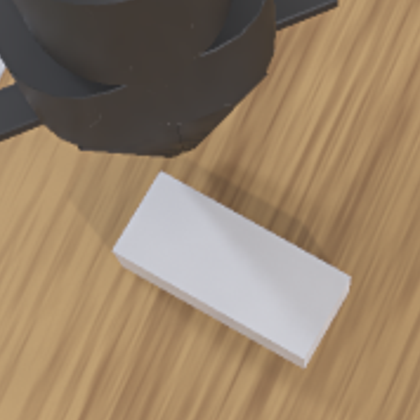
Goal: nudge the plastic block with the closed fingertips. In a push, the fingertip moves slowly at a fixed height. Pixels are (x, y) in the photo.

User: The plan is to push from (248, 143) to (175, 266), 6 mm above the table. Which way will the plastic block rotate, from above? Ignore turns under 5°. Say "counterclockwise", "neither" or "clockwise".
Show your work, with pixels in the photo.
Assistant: In the photo, it goes mostly down.
The center of mass is at (233, 271). Projected to the push's height, it's at (234, 275).
The push's line passes left of the center of mass.
Pushing down, left of the center of mass, turns it counterclockwise.
Answer: counterclockwise
